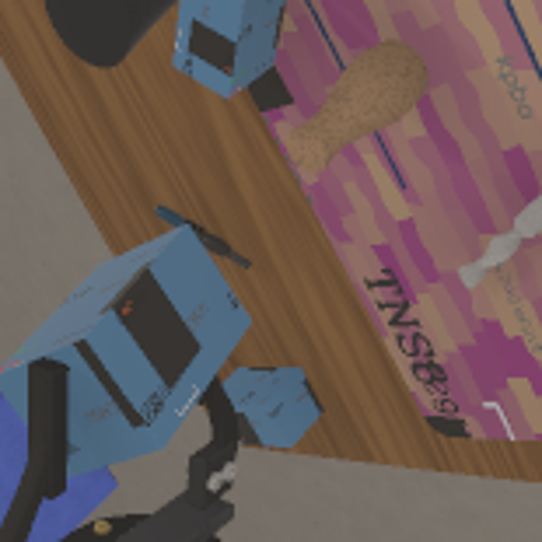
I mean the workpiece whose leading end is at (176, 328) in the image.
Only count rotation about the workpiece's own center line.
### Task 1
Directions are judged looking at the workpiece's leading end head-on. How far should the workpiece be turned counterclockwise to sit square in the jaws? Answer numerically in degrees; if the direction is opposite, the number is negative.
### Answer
-16.4

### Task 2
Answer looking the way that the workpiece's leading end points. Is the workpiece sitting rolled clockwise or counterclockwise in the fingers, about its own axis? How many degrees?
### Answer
16.4° clockwise

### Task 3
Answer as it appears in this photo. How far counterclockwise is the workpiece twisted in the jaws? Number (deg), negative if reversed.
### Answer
16.4

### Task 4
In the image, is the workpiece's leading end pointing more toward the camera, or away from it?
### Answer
toward
